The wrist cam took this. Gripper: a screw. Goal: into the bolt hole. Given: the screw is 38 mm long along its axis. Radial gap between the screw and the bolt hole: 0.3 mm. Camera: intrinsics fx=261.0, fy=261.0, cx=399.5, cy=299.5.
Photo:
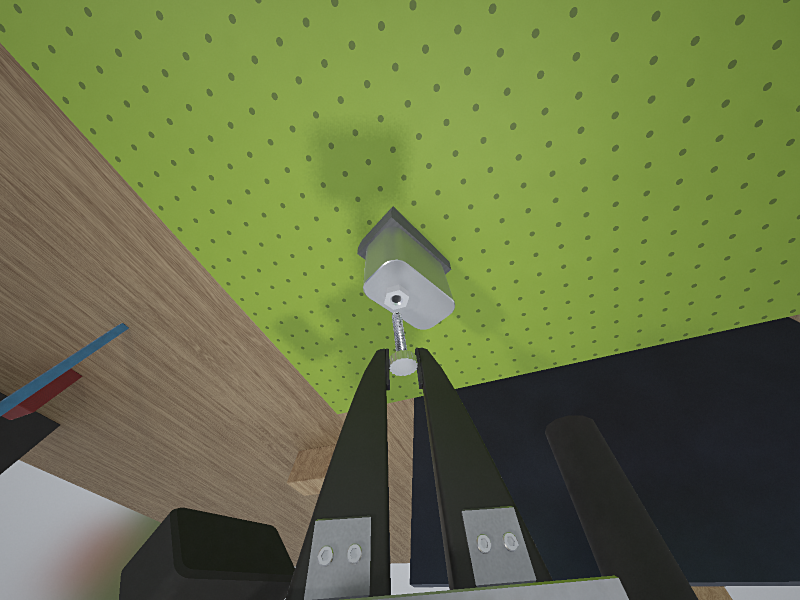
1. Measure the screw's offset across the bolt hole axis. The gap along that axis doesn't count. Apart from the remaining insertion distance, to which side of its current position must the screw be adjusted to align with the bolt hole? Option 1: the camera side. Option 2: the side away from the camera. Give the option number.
2
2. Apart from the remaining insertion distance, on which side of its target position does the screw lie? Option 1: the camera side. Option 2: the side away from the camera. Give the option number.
1
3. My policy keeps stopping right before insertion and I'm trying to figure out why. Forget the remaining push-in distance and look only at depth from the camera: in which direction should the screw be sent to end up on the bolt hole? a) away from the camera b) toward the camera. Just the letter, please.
a
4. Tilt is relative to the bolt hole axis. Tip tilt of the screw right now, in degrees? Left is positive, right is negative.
+3°
